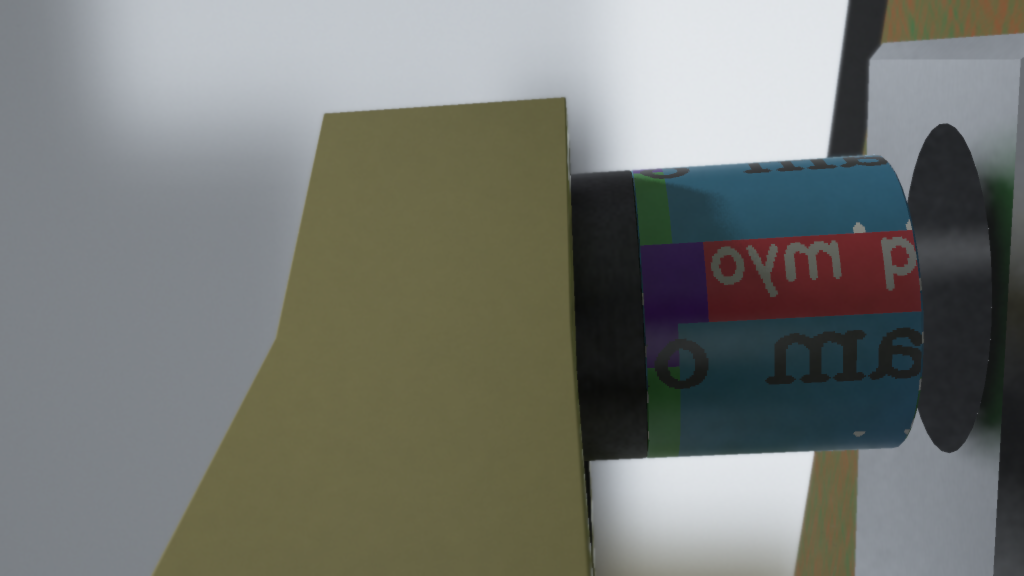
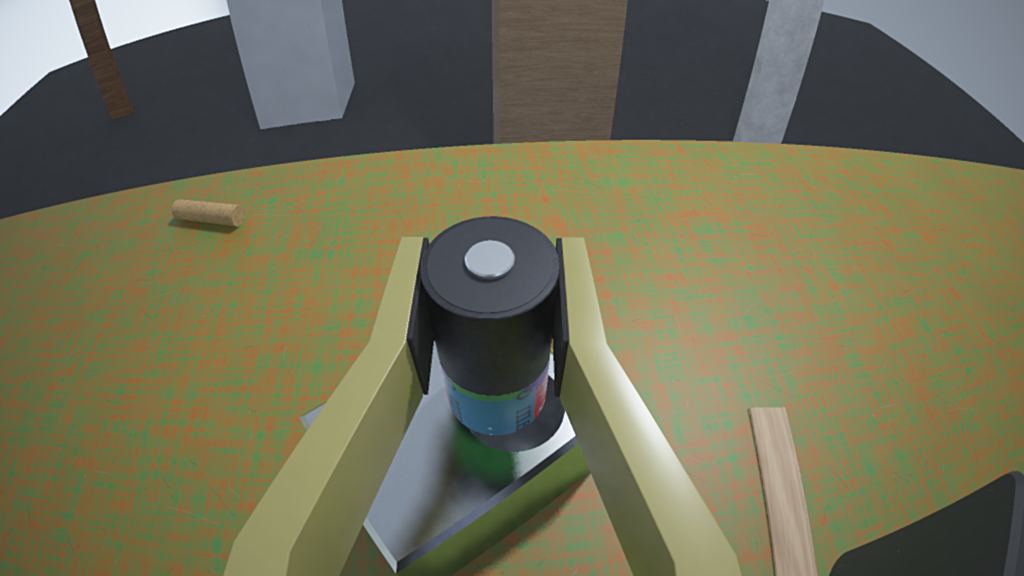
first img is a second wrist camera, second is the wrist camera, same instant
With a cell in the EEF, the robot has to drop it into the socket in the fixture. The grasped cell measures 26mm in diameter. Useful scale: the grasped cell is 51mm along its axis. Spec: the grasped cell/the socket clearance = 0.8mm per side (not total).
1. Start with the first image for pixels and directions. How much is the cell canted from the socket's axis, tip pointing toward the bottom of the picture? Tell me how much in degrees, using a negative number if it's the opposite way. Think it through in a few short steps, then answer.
Tip at (884, 300)
20 mm back along its center line: (658, 312)
If it were straight, that would be at (658, 303)
The difference has a component of 9.3 px toward the bottom of the picture
At about 11.03 px/mm, that's 9.3 / 11.03 = 0.8 mm
Its rear end leans asin(0.8 / 20) = 2° that way, so its tip points toward the top of the picture
Answer: -2
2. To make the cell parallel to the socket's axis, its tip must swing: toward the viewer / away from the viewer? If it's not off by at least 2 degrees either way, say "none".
none
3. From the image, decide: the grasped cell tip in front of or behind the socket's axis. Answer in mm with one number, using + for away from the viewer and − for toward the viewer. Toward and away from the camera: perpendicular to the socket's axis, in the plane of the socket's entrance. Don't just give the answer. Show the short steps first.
The first image: tip at (884, 300), socket at (940, 288)
The second image: tip at (496, 390), socket at (513, 405)
Let g be the gap along the axis, d the offset away from the first image's camera, and s the offset downward in the first image
s ≈ 1.1 mm
In the first image it looks 4.6 mm out along the axis: 0.97 g + 0.25 d = 4.6
In the second image it looks -4.6 mm across the axis (right is positive): -0.78 d - 0.62 s = -4.6
Solving: g = 3.4 mm, d = 5.0 mm
Answer: 5.0
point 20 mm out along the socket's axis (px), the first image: (700, 290)
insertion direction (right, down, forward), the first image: [0.99, -0.01, -0.11]
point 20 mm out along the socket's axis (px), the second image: (514, 363)
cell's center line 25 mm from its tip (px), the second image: (493, 337)
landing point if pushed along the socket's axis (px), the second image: (496, 397)
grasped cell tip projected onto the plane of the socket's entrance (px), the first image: (925, 300)
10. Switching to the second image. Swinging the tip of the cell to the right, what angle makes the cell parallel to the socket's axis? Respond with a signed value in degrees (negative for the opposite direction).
0
